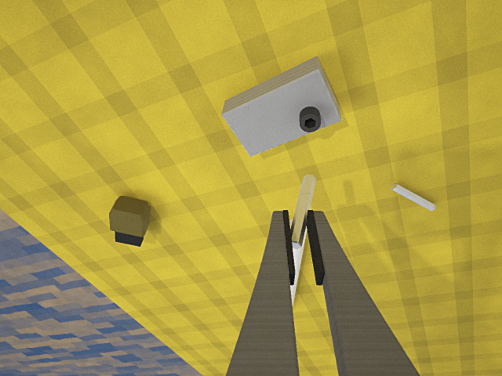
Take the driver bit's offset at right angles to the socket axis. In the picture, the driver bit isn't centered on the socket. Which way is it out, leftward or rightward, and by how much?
Leftward, 1.7 mm

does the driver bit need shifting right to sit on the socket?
yes

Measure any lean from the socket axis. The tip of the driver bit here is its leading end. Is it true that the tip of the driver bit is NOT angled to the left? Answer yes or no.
yes

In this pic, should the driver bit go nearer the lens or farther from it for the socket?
Nearer

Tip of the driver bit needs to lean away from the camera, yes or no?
Yes

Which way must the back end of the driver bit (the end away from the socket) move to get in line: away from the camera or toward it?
Toward it

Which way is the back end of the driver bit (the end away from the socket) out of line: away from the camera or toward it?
Away from the camera
